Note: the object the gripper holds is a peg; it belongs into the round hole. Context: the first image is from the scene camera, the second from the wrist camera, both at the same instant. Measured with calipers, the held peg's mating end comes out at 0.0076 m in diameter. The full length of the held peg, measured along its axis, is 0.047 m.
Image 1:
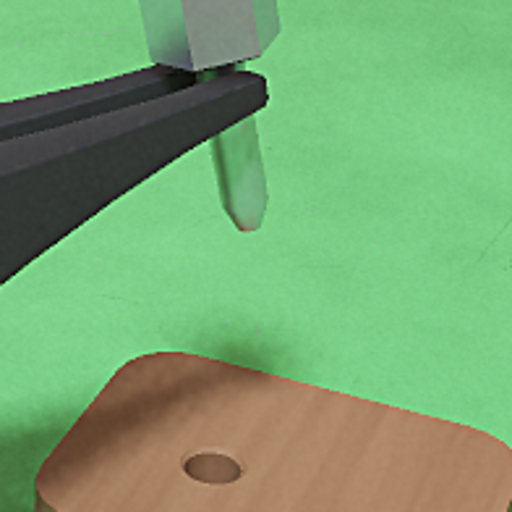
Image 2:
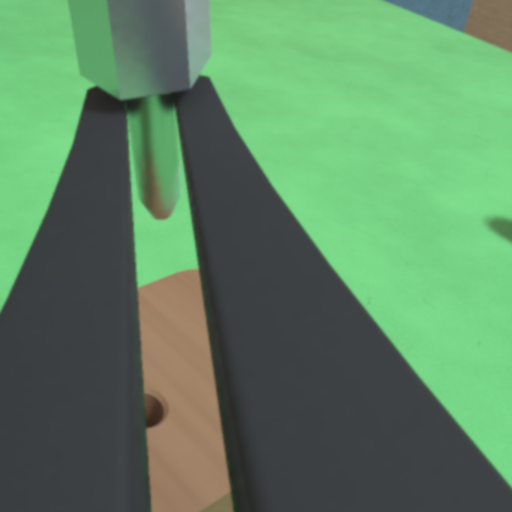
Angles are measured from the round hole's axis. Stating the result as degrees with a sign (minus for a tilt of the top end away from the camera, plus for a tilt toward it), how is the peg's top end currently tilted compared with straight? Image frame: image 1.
-2°

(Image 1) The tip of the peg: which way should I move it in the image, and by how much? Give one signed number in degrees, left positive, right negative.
15°

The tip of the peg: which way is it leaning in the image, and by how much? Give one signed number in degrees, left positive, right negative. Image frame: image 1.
-15°

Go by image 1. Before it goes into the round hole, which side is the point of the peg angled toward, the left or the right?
It's angled toward the right.

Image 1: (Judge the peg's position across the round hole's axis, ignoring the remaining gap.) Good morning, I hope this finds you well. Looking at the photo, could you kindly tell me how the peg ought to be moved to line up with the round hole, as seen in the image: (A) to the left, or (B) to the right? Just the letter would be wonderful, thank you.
A

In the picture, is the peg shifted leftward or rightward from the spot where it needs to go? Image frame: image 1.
It's shifted rightward.

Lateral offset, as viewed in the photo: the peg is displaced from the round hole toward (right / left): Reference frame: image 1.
Right

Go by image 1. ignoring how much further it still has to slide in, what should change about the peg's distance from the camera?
make it closer
